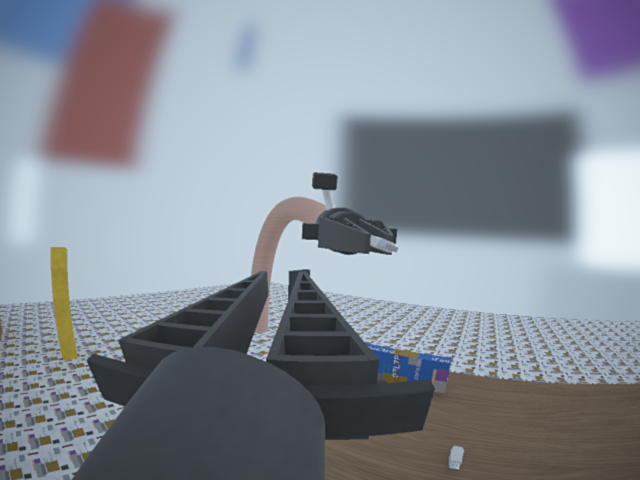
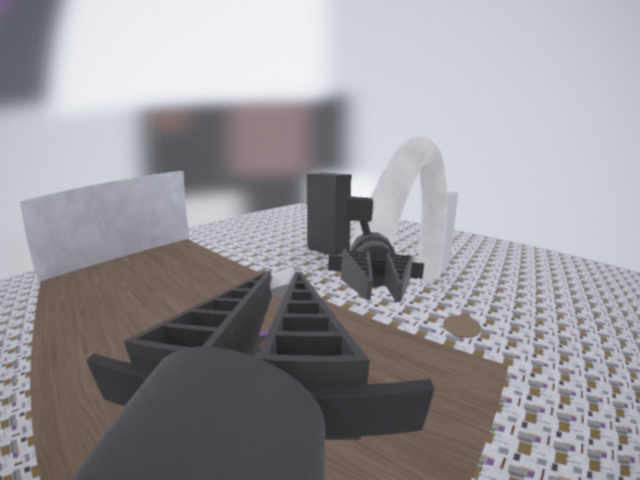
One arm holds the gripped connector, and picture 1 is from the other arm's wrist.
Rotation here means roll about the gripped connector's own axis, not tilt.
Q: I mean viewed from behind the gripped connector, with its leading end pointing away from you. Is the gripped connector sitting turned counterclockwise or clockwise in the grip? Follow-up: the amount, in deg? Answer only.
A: Counterclockwise, 19°

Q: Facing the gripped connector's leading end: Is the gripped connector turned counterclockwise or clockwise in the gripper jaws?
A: Clockwise

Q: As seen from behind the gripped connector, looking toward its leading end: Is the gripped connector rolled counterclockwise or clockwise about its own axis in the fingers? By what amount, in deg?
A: Counterclockwise, 19°

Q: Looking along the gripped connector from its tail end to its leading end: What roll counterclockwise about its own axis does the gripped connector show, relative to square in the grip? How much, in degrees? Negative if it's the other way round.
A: 19
